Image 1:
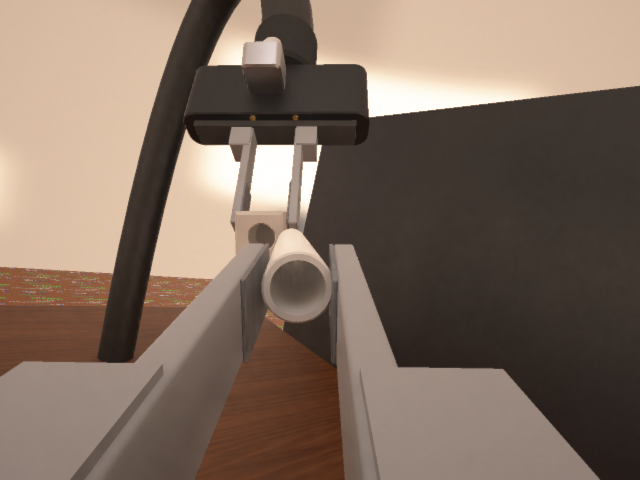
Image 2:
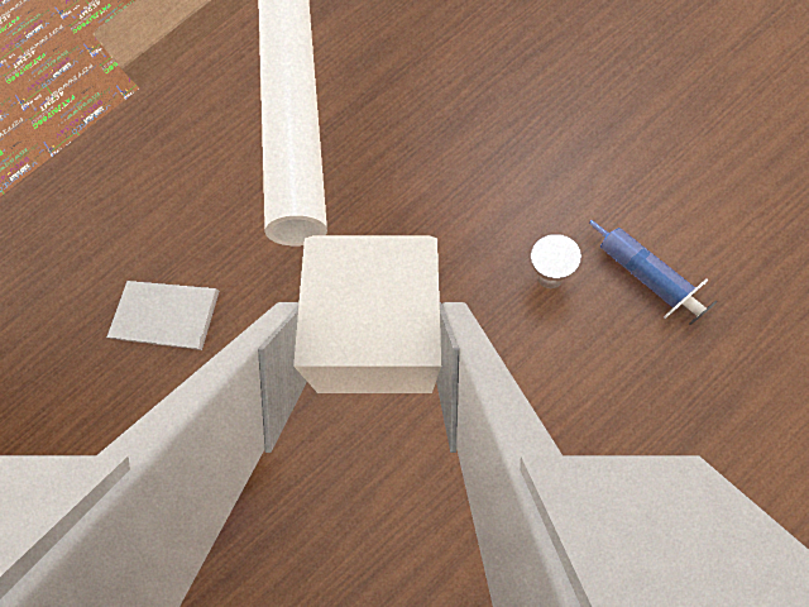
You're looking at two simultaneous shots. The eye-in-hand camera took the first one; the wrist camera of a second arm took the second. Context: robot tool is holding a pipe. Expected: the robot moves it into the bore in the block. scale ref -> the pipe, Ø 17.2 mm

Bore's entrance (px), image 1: [261, 237]
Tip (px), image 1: [291, 242]
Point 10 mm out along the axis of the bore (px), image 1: [258, 239]
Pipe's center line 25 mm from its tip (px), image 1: [291, 246]
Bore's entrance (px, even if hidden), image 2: [368, 262]
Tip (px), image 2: [296, 231]
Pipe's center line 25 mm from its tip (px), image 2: [292, 158]
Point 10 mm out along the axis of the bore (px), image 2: [369, 230]
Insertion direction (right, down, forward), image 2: [0.00, 0.93, -0.37]
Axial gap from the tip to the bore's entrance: 10.6 mm
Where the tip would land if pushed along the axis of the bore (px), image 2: [293, 265]
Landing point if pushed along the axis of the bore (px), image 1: [293, 240]
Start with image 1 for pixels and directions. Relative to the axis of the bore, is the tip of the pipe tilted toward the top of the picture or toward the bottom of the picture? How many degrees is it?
Down, 1°
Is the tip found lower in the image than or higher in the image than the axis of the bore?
Lower
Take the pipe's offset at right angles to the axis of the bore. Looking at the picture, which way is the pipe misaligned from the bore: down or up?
Down
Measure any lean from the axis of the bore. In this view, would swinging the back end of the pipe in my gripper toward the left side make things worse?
No
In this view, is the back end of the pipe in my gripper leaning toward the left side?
No
